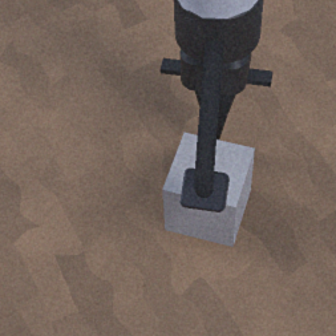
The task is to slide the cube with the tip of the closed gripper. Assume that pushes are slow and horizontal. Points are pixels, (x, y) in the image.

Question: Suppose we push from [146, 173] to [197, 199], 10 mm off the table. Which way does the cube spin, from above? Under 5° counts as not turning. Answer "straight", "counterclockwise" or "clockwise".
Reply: straight
